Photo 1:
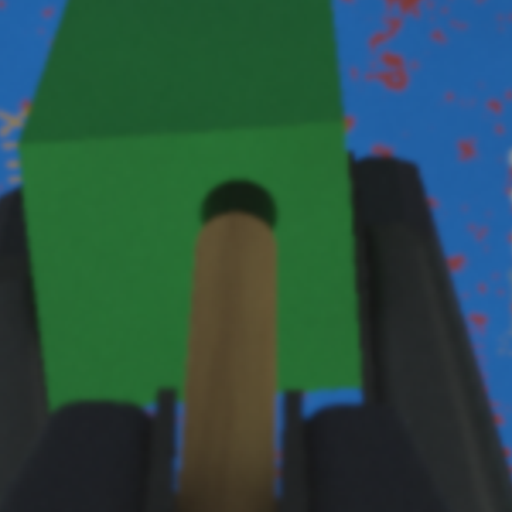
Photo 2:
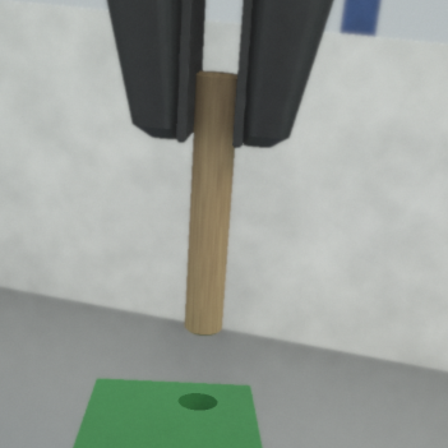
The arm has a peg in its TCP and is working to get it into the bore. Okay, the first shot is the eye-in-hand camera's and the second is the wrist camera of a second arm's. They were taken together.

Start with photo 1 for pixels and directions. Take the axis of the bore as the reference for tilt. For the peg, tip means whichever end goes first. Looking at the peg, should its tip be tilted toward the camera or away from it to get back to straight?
away

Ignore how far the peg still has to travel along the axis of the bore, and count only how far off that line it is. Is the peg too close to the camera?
Yes.

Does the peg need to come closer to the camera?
No.
